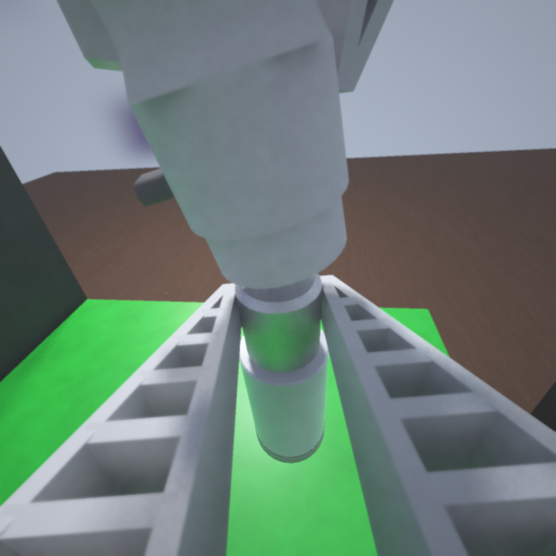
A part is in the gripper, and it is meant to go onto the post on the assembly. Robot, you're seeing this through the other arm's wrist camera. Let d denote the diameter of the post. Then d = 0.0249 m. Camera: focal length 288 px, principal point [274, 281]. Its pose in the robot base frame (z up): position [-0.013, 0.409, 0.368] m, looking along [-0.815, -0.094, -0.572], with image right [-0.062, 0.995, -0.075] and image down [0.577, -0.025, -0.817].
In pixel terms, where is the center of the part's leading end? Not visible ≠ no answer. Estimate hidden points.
[281, 246]
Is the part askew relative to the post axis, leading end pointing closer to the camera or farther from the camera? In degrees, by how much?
Farther, 0.4 degrees
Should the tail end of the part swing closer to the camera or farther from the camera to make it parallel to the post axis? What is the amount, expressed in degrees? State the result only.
Farther, 0.4 degrees
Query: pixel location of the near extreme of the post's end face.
[279, 302]
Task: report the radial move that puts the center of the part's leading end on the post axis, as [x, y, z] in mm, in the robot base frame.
[2.1, -1.5, -0.1]
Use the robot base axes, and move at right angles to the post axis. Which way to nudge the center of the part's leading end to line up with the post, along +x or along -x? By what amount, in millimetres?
+x, 2.1 mm
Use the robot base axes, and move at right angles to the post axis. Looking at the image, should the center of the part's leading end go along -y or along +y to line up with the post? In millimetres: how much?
-y, 1.5 mm
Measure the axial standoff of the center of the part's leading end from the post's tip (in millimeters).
8.9 mm
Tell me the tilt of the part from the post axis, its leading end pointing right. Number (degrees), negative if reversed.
10.9
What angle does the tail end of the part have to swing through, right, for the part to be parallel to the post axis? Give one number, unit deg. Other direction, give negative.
10.9
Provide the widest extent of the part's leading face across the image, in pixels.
130 px
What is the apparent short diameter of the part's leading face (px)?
67 px
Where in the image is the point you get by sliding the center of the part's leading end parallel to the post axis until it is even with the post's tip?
[282, 273]
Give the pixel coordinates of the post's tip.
[277, 277]
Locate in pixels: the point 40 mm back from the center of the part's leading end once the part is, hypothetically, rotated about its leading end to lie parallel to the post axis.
[268, 59]
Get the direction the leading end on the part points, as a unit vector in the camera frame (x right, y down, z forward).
[0.26, 0.76, 0.60]
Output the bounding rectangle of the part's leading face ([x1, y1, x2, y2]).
[220, 214, 346, 289]
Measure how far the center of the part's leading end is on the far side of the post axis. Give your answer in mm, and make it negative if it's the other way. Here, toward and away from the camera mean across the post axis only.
1.9
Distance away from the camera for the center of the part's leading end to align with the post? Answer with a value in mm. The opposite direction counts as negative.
-1.9
